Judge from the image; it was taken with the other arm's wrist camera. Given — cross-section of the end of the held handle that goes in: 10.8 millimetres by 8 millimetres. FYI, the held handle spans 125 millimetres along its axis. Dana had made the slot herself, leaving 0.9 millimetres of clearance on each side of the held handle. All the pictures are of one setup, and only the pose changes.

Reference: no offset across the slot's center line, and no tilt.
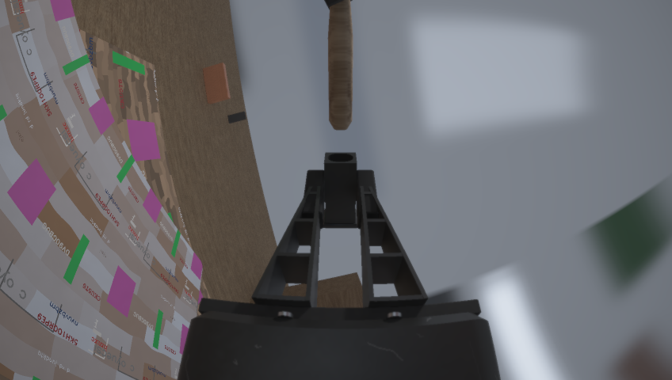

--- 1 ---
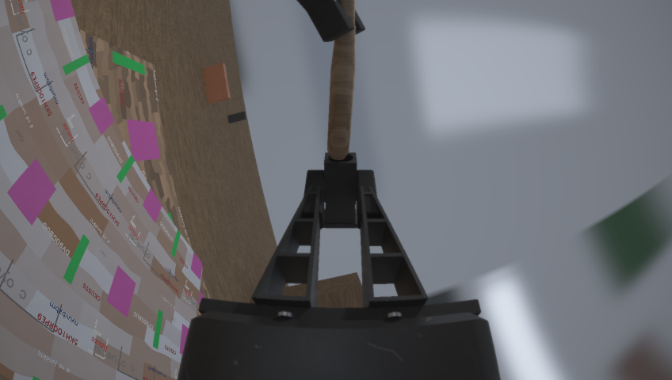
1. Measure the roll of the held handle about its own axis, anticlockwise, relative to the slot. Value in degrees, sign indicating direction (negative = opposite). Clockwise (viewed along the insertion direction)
0
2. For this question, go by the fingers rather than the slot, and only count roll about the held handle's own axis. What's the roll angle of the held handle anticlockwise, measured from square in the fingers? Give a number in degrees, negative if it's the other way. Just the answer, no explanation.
21
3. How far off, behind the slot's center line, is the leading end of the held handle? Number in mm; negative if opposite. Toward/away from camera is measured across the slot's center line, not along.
-1
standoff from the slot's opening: 0 mm

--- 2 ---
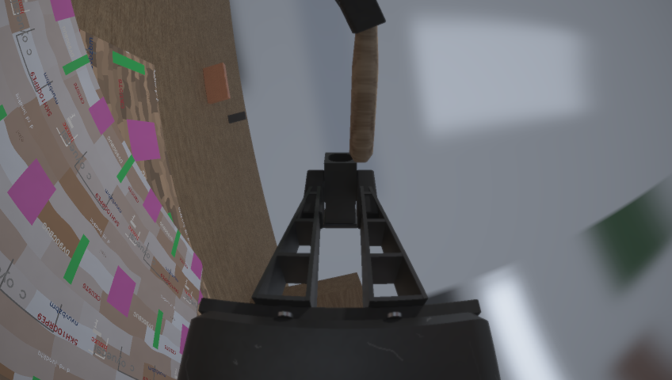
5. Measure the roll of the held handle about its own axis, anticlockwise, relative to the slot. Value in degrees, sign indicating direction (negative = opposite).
0
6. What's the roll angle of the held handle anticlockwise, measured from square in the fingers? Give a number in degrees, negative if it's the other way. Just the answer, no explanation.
0
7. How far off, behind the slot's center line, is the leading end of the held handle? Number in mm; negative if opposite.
-10
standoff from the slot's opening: 3 mm

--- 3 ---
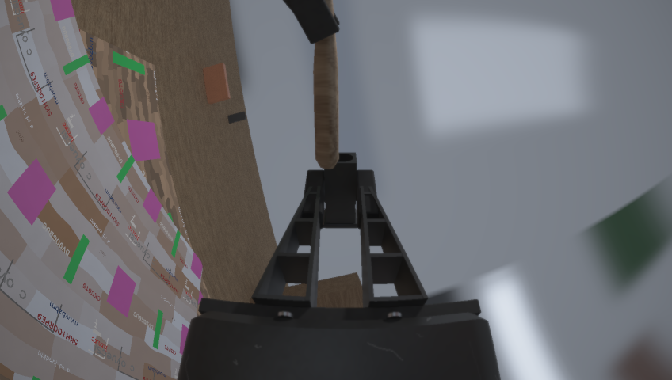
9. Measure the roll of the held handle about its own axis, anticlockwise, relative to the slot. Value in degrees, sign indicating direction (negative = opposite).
-23
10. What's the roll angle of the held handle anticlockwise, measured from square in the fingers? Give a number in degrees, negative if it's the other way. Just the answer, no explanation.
-23
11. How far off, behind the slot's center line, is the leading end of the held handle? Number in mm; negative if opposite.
-13
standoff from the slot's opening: 1 mm

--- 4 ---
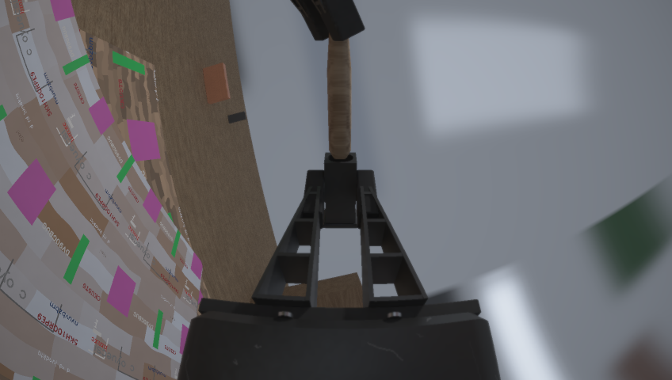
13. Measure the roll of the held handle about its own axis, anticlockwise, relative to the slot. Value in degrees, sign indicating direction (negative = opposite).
0
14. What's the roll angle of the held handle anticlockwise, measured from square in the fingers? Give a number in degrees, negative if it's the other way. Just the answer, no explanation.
-28
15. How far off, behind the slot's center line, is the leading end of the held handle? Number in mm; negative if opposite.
0
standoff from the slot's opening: 0 mm

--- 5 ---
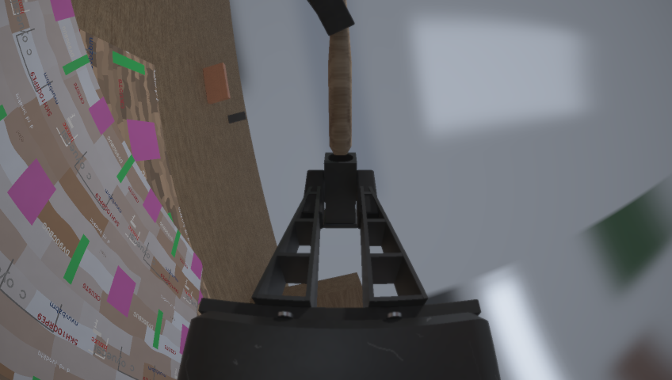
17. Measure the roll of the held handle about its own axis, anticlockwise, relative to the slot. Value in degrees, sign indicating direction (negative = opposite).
2
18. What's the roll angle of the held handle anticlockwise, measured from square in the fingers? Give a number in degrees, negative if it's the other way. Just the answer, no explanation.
0
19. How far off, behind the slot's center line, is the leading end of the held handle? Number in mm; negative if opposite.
-2
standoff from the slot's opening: 3 mm

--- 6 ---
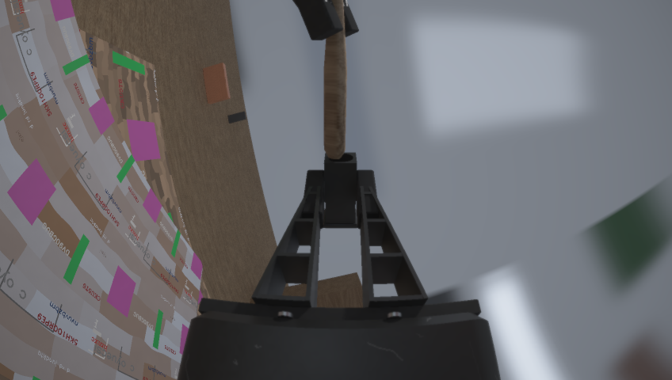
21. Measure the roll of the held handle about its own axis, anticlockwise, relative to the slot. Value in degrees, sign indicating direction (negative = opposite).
-29
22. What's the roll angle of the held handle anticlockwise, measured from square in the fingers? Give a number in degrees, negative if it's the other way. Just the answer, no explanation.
-1
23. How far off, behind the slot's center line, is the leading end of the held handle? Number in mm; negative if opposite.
0
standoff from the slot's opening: 0 mm

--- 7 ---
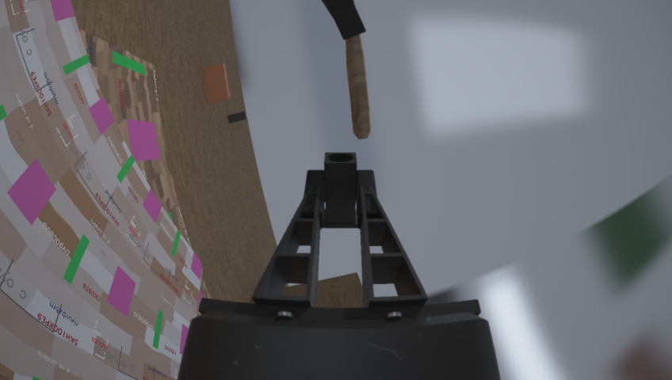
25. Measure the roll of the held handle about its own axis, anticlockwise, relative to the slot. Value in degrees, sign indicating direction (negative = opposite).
32
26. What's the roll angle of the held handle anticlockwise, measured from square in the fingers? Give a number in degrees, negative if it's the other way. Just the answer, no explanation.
32
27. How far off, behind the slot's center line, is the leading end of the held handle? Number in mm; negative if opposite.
27
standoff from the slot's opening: 1 mm
